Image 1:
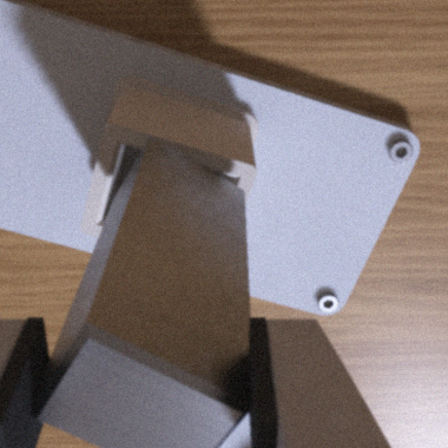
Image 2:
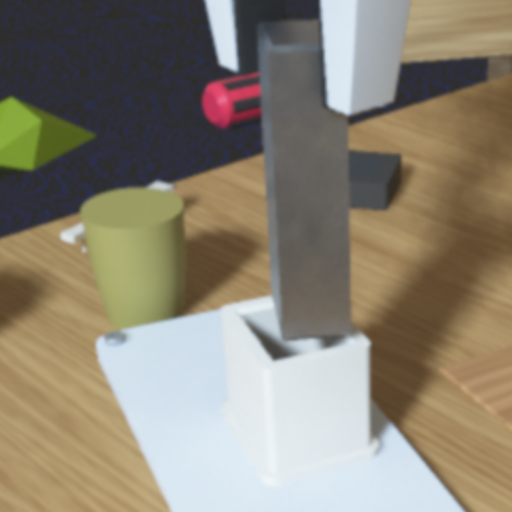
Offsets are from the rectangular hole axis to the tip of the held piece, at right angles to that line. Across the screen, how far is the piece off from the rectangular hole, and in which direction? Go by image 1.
2 mm to the right

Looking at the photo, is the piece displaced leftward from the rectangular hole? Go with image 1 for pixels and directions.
No

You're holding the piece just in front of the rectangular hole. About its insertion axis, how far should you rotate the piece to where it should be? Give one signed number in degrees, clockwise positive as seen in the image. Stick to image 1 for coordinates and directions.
-14°

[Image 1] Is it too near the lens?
Yes

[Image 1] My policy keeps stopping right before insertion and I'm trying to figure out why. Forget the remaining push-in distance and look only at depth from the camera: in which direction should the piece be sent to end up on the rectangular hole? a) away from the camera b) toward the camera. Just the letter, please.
a

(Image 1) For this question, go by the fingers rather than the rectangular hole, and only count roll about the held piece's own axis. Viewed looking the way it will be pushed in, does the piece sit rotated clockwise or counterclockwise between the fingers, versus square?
clockwise

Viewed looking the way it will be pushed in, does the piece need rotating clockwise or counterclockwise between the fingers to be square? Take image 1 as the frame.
counterclockwise
